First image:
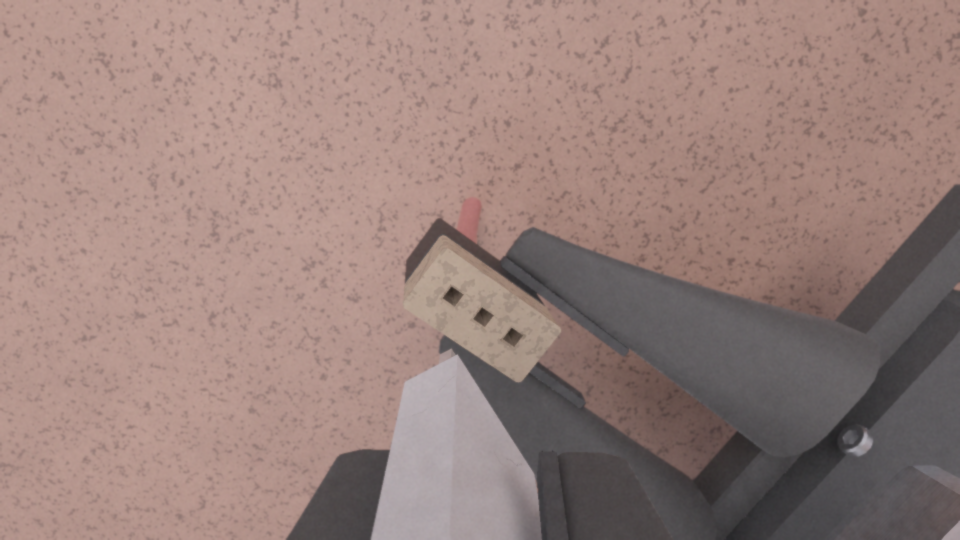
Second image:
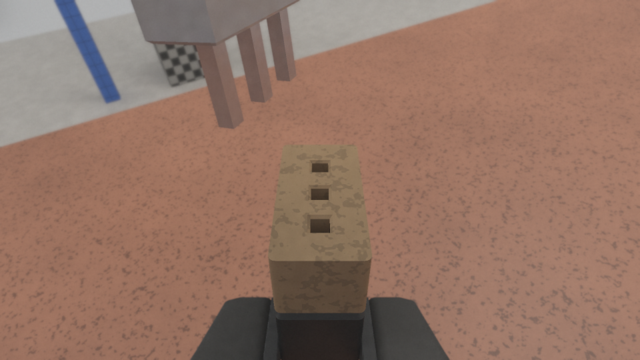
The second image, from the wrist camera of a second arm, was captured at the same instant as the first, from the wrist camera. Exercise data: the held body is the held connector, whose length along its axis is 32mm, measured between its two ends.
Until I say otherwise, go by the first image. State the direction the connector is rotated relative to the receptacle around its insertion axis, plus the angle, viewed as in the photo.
clockwise, 23.3°
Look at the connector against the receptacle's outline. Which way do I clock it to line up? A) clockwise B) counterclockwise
B
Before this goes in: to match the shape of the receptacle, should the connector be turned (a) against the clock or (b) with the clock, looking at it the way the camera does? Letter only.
a
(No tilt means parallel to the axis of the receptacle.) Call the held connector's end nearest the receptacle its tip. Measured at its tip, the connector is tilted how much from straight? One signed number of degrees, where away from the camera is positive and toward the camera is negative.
-2.1°
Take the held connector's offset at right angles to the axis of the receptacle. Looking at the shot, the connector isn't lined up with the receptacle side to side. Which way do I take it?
Right
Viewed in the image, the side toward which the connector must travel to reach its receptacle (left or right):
Right
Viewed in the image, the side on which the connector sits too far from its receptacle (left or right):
Left
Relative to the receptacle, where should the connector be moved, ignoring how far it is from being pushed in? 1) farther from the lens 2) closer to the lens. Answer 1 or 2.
2
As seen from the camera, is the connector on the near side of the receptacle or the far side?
far
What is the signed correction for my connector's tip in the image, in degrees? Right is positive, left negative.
-5.8°
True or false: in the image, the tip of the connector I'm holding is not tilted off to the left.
True
